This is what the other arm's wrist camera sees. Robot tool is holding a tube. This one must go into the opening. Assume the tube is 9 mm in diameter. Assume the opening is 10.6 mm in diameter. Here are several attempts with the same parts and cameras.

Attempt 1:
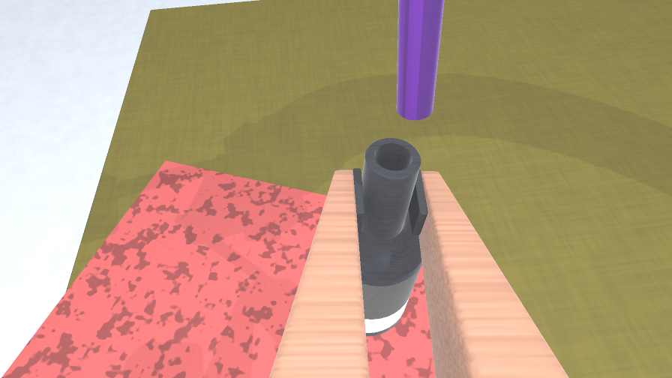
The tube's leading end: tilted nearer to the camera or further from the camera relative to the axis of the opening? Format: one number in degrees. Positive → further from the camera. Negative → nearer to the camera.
+3
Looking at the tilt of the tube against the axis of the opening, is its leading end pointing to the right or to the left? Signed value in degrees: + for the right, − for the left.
+7
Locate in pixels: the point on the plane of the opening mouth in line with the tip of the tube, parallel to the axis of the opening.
(403, 155)

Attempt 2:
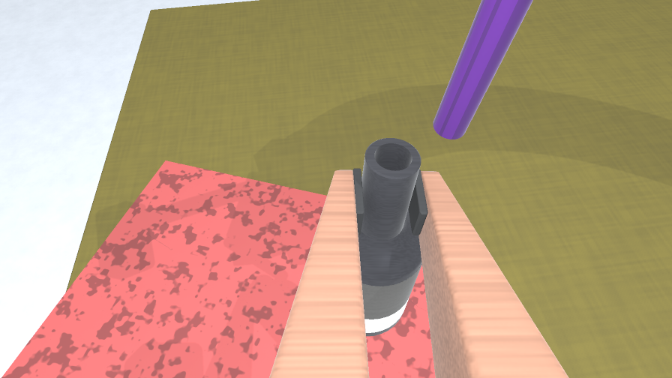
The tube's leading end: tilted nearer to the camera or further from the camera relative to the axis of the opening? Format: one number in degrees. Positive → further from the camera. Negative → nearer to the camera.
+8
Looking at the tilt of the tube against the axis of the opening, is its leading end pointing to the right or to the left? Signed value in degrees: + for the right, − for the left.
-4
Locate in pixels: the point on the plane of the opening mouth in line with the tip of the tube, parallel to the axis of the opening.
(442, 146)

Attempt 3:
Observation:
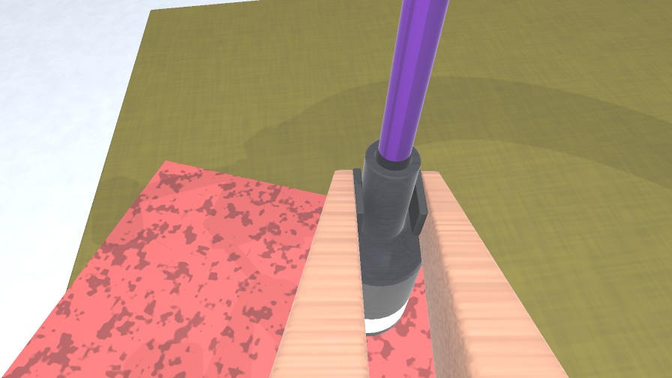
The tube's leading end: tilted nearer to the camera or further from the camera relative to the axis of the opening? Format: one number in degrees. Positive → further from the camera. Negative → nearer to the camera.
0
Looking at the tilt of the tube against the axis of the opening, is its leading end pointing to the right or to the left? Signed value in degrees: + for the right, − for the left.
0
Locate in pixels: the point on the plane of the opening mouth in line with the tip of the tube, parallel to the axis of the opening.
(393, 156)
